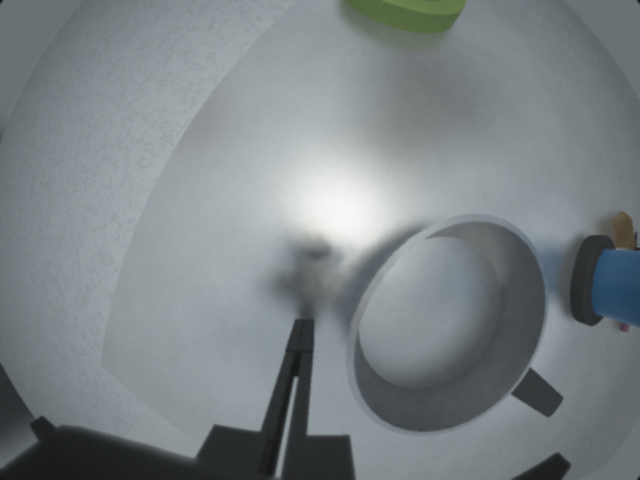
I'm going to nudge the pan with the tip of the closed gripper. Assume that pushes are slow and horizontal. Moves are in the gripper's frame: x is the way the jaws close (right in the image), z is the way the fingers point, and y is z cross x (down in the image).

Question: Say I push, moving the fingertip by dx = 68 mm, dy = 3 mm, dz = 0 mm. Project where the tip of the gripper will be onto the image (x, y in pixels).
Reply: [418, 330]

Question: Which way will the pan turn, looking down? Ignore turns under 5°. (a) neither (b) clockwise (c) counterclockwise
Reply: a
